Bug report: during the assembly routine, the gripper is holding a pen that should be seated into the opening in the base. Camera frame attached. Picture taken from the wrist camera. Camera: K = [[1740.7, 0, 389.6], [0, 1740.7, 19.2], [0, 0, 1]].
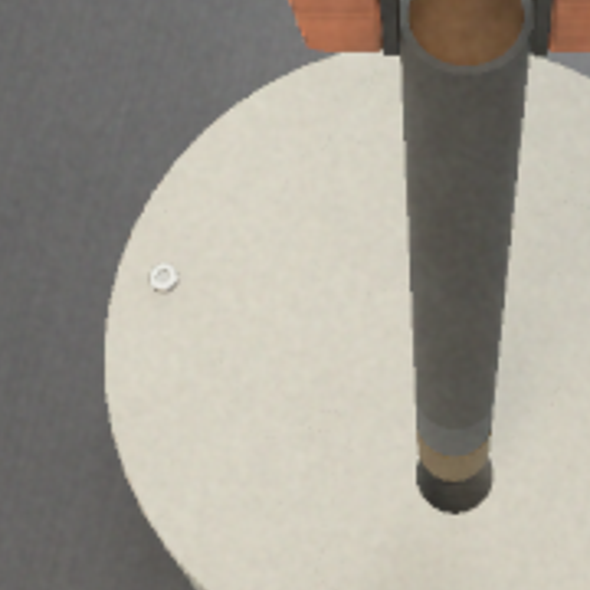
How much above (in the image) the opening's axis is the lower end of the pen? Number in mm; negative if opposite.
-0.7
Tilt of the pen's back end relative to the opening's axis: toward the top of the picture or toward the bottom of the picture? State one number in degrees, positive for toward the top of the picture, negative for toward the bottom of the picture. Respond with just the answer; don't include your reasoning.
0
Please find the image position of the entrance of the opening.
[454, 474]
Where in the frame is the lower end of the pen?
[453, 446]
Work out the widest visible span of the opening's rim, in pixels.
78 px
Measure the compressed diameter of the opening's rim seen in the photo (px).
77 px
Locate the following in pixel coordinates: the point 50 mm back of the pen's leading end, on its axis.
[456, 332]
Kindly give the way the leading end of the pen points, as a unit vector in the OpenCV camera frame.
[0.02, 0.47, 0.88]
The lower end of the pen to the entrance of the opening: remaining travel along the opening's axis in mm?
Can't tell exactly from nearly end-on: roughly 11 to 39 mm. A look from the side would help.
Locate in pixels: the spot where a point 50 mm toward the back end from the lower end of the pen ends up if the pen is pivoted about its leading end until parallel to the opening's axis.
[452, 330]
